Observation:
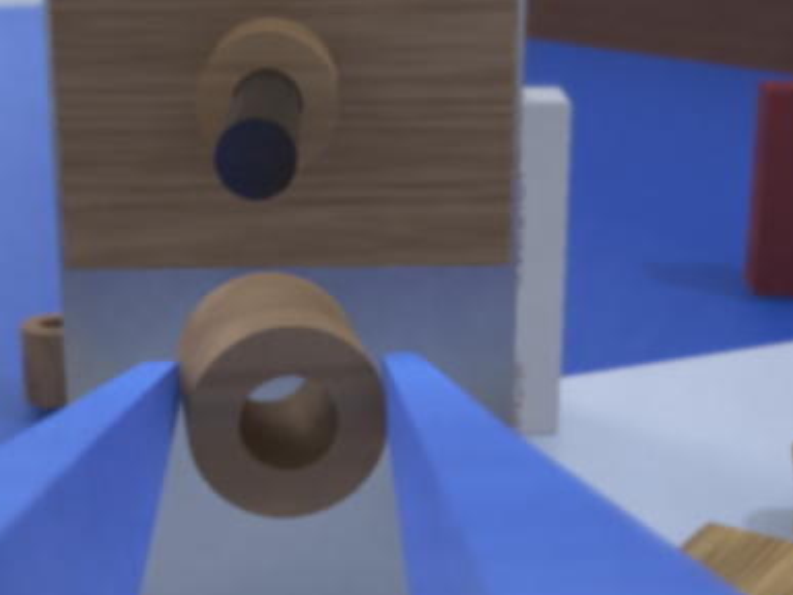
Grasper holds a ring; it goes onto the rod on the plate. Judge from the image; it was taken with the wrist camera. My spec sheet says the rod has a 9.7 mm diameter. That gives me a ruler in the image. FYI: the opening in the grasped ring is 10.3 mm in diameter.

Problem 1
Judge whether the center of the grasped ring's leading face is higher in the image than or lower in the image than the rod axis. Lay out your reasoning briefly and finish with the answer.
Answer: Leading end at (267, 359), rod at (255, 159)
Gap along the axis ≈ 8.0 mm
Pushed straight on, it lands at (269, 339)
Its miss has a component of 179.6 px down in the image
Scale that way ≈ 8.24 px/mm
Offset = 179.6 / 8.24 = 21.8 mm
Answer: Lower
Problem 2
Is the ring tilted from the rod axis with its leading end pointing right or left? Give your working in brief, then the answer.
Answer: Leading end at (267, 359)
20 mm back along its center line: (287, 419)
If it were straight, that would be at (261, 418)
The difference has a component of 26.0 px right
At about 9.75 px/mm, that's 26.0 / 9.75 = 2.7 mm
Its back end leans asin(2.7 / 20) = 8° that way, so its leading end points left
Answer: Left
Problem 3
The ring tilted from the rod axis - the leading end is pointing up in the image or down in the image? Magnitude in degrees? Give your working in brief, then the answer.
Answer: Leading end at (267, 359)
20 mm back along its center line: (287, 419)
If it were straight, that would be at (261, 418)
The difference has a component of 1.2 px down in the image
At about 9.17 px/mm, that's 1.2 / 9.17 = 0.1 mm
Its back end leans asin(0.1 / 20) = 0° that way
Answer: 0°
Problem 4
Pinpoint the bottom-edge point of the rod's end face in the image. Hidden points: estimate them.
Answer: (256, 200)
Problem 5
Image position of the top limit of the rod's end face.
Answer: (255, 117)
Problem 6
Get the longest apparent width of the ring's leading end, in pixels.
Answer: 181 px
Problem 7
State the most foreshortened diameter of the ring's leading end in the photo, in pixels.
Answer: 170 px
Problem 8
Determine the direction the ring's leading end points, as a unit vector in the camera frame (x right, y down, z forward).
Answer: [-0.16, -0.29, 0.94]
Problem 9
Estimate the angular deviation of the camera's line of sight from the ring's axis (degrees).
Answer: 19°
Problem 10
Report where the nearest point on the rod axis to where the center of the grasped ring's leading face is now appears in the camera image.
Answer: (253, 172)
